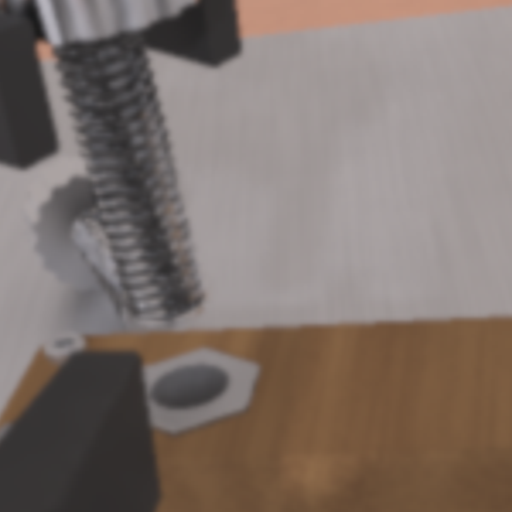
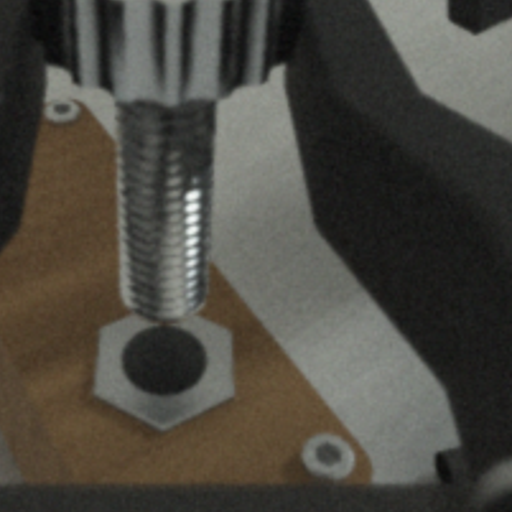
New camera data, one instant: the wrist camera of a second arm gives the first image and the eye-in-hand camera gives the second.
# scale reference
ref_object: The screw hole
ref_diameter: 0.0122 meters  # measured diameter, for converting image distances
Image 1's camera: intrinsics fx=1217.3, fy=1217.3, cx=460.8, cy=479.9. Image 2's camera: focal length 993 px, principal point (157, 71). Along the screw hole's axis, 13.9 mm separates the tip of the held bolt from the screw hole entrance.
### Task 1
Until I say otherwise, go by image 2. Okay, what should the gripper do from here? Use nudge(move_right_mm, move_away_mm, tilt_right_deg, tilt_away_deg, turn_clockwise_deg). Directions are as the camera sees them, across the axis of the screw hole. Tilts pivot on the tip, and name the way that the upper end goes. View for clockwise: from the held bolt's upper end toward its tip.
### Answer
nudge(0.0, -0.1, 0, 1, 0)
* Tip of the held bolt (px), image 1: (169, 306)
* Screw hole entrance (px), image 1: (189, 386)
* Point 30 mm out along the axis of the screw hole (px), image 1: (142, 204)
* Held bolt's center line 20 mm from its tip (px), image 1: (134, 177)
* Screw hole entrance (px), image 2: (164, 359)
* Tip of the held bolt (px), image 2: (164, 291)
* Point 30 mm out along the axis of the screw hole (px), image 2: (165, 202)
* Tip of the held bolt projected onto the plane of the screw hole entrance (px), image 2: (163, 359)
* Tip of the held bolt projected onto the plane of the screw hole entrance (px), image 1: (190, 386)
